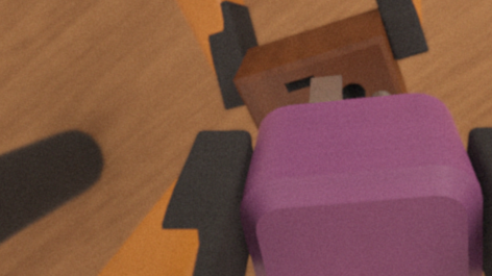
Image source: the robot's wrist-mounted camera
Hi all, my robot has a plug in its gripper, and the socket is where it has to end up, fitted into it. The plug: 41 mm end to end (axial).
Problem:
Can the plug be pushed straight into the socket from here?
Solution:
Not yet. Swing the plug's rear end 3 deg left, pivoting on its tip. Roll it 13 deg counterclockwise, as seen from its rear end. Move the plug 5 mm left and 6 mm farther from the camera. Then guide it straight in.
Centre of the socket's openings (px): (330, 100)
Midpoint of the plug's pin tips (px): (353, 101)
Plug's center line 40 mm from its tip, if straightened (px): (352, 253)
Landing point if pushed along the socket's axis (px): (354, 81)
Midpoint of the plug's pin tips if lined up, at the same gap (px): (328, 121)
